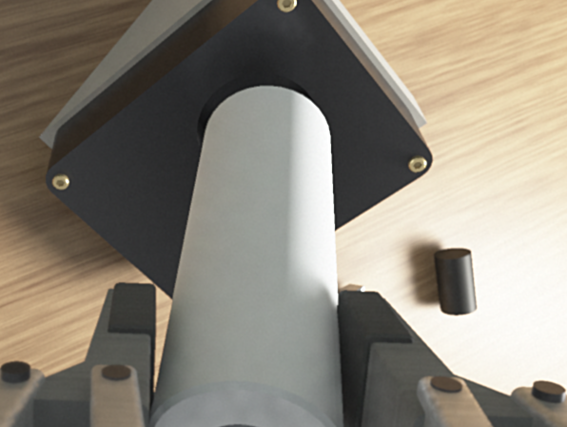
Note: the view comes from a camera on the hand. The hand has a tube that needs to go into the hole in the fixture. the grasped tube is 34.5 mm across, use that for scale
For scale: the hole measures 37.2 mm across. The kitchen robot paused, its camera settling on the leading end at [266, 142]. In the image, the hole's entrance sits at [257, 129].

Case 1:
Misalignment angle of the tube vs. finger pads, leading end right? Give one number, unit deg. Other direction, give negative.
8
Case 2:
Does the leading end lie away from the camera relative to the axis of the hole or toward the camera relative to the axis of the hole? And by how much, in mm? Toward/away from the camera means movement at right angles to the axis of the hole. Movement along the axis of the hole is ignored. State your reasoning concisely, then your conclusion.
Leading end at [266, 142], hole at [257, 129]
Gap along the axis ≈ 21.1 mm
Pushed straight in, it lands at [259, 107]
Its miss has a component of 20.8 px toward the camera
Scale that way ≈ 2.92 px/mm
Offset = 20.8 / 2.92 = 7.1 mm
So: toward, 7.1 mm
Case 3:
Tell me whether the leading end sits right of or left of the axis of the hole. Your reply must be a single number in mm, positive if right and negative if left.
1.8
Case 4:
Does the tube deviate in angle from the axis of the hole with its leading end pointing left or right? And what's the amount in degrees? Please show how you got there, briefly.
Leading end at [266, 142]
50 mm back along its center line: [258, 250]
If it were straight, that would be at [287, 249]
The difference has a component of 28.9 px left
At about 4.38 px/mm, that's 28.9 / 4.38 = 6.6 mm
Its tail end leans asin(6.6 / 50) = 8° that way, so its leading end points right
So: right, 8°
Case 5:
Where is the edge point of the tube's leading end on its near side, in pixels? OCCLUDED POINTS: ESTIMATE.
[256, 87]
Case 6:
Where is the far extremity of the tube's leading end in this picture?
[275, 193]
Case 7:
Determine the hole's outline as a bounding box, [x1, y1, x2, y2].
[197, 73, 318, 181]
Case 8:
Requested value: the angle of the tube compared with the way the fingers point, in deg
22°
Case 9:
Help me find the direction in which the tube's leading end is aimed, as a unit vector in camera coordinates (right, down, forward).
[0.17, -0.59, 0.79]
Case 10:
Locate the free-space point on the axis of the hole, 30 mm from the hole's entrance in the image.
[267, 181]
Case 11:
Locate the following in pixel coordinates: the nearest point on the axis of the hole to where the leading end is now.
[264, 165]
